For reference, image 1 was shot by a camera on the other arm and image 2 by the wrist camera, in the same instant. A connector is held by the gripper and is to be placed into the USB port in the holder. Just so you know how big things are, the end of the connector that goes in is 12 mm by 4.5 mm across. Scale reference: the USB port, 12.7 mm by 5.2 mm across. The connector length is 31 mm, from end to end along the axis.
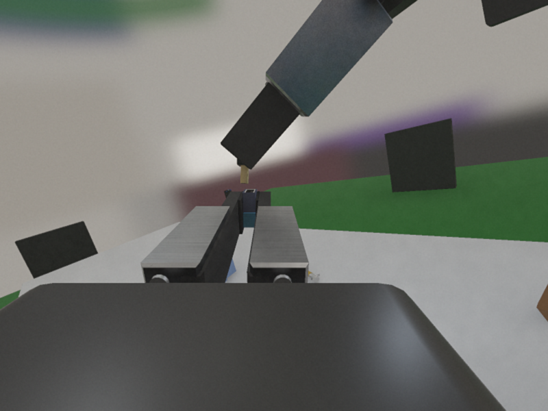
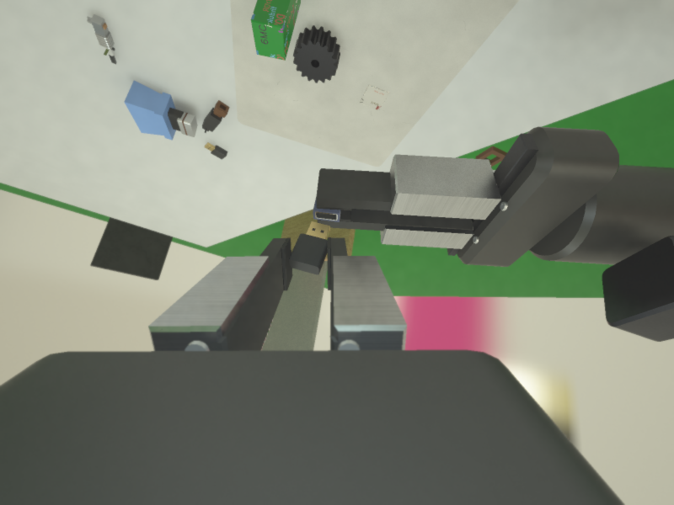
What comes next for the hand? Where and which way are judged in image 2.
Tilt the connector's tail end 9° right, pivoting on its leading end. Move the connector 2 mm right and 4 mm to the near side. Then guide it straight in.

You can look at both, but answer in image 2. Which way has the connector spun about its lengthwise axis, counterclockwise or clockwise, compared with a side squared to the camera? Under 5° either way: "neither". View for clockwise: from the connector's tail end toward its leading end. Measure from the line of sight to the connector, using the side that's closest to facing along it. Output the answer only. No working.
counterclockwise
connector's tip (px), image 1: (244, 183)
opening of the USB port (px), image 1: (250, 190)
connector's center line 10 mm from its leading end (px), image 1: (244, 168)
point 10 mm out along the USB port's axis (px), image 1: (249, 176)
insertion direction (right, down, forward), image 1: [0.00, 0.97, 0.23]
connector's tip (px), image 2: (321, 225)
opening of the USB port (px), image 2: (326, 216)
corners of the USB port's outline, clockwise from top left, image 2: (316, 212), (336, 214), (336, 220), (316, 217)
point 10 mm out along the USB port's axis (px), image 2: (323, 229)
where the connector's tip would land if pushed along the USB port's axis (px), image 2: (322, 219)
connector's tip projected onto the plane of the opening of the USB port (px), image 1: (244, 190)

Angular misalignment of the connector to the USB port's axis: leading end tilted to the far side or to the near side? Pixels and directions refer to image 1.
near side

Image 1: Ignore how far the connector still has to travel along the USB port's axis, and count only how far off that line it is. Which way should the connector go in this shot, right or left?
It should go right.

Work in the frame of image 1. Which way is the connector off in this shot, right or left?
It's off to the left.
